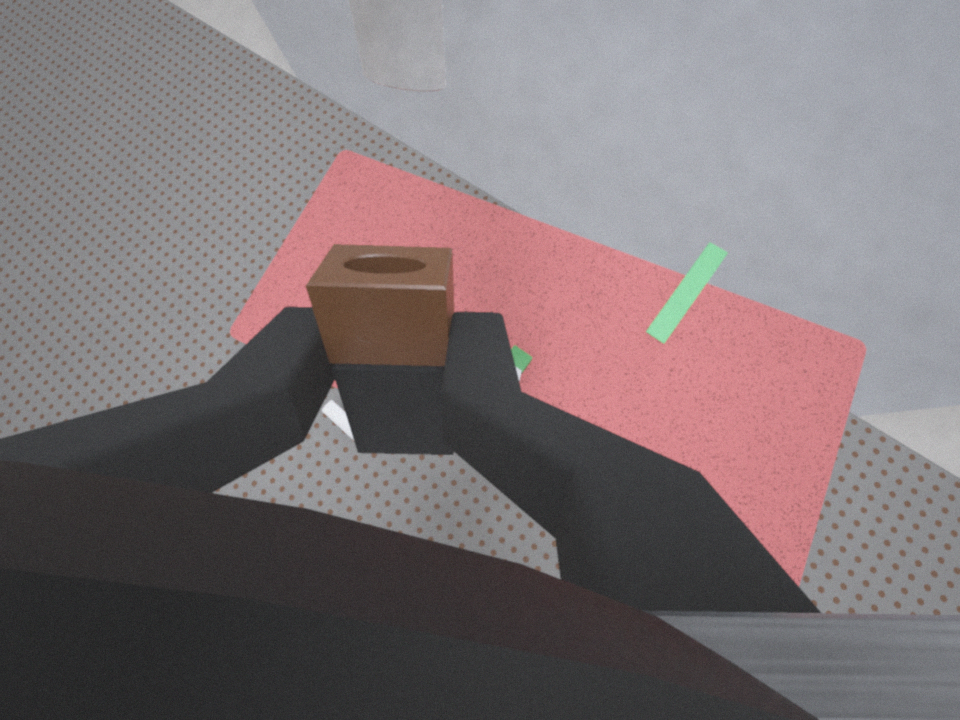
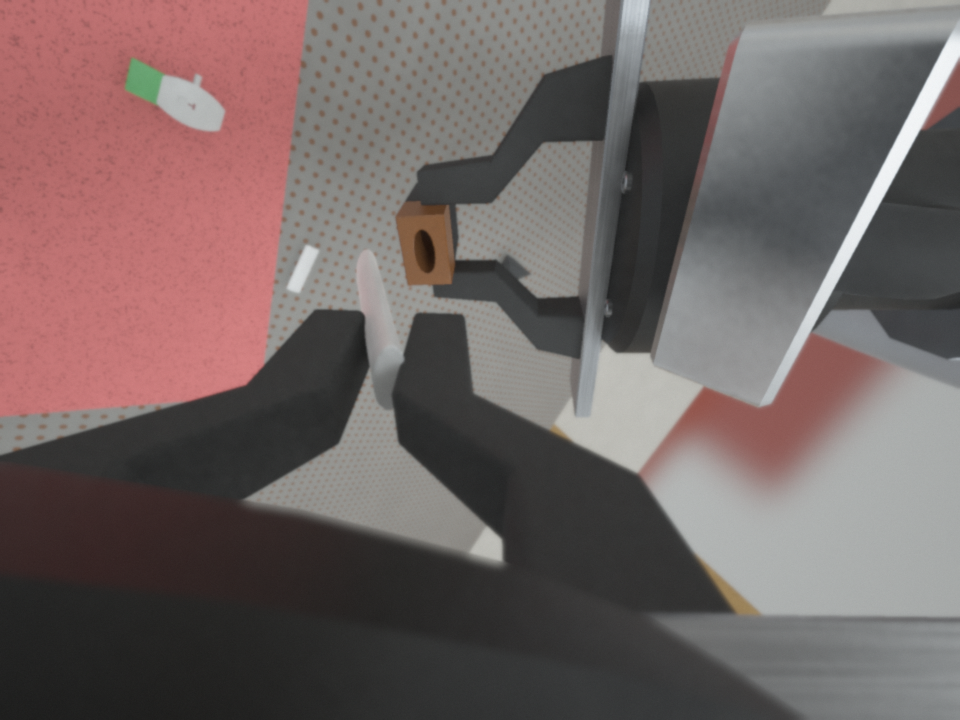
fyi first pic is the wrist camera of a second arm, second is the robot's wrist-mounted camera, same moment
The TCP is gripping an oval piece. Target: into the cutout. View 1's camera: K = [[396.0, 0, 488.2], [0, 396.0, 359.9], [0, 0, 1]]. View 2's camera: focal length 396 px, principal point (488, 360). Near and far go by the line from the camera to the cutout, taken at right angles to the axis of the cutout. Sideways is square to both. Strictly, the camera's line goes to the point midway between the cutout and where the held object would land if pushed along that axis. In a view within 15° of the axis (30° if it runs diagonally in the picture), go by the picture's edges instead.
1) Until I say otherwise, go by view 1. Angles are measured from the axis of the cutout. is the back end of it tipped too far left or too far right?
left
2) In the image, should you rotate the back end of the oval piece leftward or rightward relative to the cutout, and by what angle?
Rightward, 3.2°
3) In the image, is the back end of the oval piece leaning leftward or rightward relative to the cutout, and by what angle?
Leftward, 3.2°
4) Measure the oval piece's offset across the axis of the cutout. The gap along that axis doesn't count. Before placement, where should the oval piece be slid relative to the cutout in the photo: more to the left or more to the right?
It should be slid more to the left.
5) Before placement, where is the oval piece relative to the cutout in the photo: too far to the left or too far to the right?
It's too far to the right.
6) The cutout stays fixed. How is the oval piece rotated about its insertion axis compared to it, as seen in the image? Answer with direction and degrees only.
clockwise 12.8 degrees
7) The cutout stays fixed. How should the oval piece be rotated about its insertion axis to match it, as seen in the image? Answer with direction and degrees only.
counterclockwise 12.8 degrees
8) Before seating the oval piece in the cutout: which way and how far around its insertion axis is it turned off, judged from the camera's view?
clockwise 12.8°
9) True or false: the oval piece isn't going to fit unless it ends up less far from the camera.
True
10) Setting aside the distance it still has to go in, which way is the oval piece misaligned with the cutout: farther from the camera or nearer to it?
Farther
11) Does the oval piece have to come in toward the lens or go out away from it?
in
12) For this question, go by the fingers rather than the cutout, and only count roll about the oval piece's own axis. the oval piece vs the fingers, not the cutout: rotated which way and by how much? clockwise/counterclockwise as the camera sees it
clockwise, 7.3°
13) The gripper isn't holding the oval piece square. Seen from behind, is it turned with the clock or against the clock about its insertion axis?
It's turned with the clock.
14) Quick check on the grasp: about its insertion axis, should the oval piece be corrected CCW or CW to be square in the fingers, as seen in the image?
CCW
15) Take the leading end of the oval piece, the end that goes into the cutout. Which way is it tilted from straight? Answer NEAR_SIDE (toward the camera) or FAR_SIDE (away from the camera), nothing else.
FAR_SIDE
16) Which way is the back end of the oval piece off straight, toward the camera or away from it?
Toward the camera, by 18.0°.
